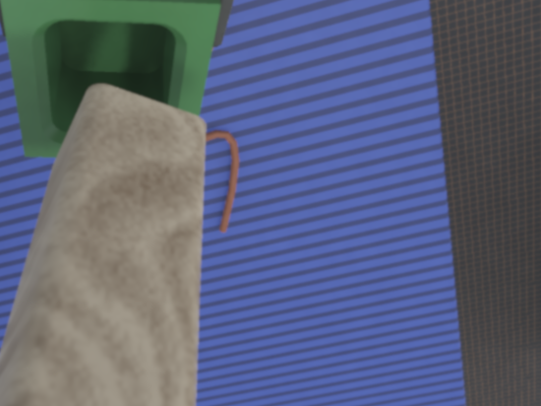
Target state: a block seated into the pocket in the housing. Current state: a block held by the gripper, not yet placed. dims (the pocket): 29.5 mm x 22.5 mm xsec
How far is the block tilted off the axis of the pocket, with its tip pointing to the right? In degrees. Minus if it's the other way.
6
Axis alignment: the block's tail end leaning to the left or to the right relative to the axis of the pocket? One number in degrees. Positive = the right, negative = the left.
-6
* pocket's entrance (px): (108, 91)
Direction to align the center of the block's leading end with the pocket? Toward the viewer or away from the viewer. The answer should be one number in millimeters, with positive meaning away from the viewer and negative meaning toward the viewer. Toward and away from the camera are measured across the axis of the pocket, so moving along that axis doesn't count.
-0.6
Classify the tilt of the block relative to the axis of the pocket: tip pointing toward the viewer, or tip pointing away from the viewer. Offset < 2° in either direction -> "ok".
ok
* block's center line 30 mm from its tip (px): (91, 334)
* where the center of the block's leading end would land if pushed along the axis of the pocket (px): (125, 94)
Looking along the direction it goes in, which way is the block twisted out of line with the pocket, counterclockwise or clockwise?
It's twisted 18° clockwise out of line.
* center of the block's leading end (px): (124, 146)
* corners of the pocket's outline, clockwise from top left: (40, 26), (178, 31), (163, 144), (51, 139)
